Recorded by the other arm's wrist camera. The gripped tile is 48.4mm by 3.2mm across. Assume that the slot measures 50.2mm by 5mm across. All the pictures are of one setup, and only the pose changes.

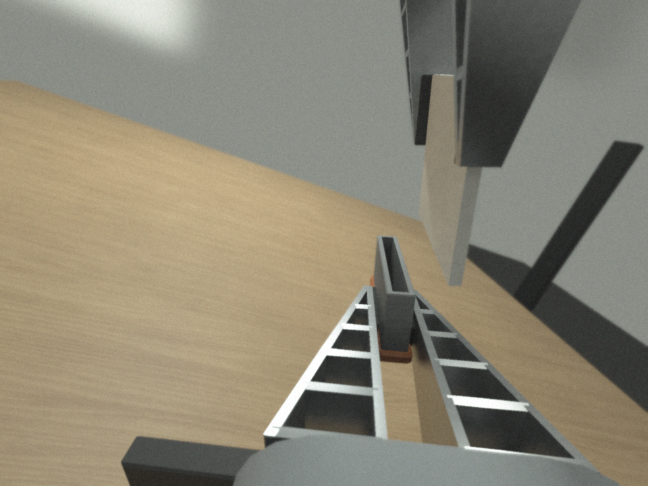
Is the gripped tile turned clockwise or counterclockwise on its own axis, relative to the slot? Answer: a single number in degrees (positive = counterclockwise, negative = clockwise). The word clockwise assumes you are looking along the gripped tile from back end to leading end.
0

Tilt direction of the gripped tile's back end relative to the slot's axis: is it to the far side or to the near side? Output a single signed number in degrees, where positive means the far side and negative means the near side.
-7

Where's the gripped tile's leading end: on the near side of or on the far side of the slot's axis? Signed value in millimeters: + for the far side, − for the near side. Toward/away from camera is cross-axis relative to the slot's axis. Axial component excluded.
-12

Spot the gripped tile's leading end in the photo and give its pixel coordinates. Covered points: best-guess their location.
(435, 243)

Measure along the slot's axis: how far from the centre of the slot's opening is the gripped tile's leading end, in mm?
12 mm

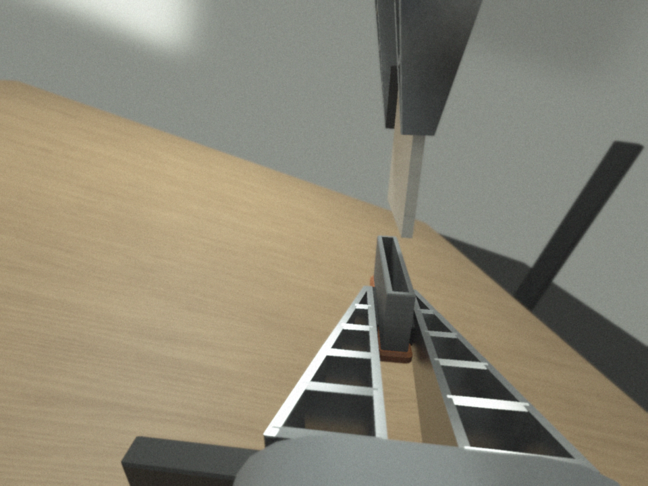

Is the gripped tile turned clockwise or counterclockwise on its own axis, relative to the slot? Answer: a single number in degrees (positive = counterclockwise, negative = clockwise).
0

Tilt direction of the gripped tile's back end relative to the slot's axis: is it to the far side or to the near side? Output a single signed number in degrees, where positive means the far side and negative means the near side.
0

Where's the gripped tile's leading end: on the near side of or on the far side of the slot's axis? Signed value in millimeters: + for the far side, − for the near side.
0

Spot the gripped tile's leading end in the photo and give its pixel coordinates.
(397, 215)

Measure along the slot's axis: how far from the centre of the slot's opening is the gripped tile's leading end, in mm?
17 mm

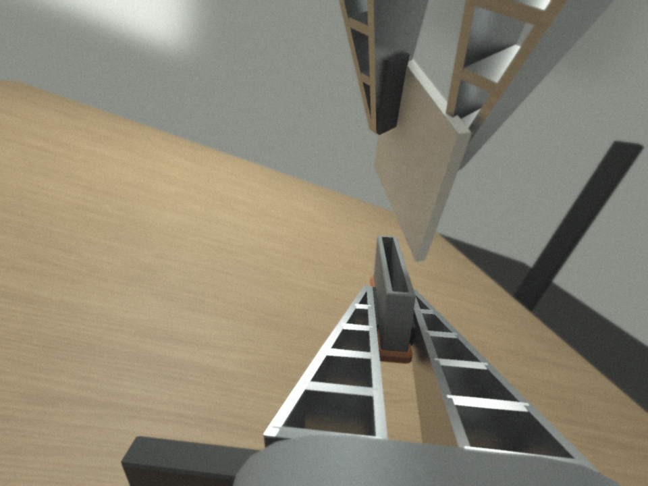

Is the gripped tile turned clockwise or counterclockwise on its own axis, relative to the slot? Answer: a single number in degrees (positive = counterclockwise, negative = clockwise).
16

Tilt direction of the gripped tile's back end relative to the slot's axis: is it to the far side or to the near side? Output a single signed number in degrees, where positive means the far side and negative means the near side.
-31

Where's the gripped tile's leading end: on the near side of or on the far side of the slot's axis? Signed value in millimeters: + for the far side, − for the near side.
5

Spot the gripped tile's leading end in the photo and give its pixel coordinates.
(396, 208)

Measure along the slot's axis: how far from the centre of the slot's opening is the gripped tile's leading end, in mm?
18 mm

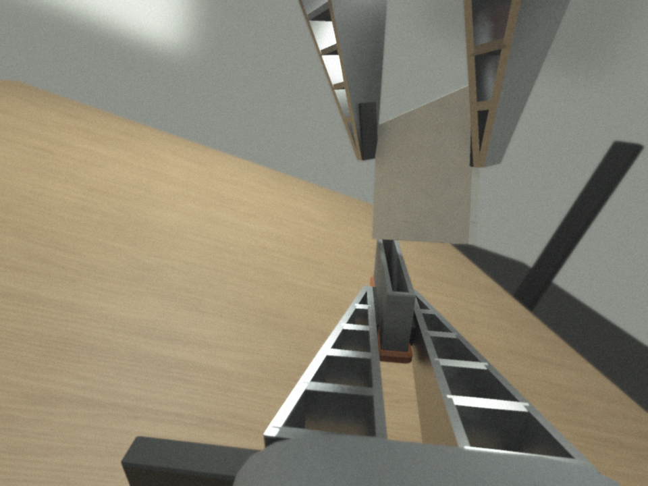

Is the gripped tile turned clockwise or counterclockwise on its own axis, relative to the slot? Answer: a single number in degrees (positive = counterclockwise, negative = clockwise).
32

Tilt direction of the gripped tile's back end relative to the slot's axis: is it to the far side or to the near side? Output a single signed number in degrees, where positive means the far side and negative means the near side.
18

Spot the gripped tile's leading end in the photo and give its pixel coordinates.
(415, 241)

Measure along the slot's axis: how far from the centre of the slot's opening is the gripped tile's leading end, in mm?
8 mm

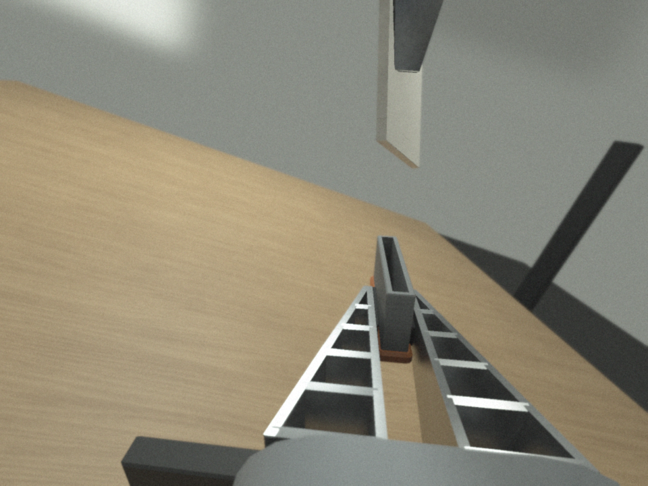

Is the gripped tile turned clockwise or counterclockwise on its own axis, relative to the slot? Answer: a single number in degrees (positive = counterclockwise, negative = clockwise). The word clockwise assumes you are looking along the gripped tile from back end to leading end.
-22

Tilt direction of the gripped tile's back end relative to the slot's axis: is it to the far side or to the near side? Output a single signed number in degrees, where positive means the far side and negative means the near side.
17

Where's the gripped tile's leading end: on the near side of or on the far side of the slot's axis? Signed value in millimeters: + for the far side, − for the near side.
9

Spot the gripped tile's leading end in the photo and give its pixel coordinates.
(401, 157)

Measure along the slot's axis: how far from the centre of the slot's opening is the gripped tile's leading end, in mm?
36 mm
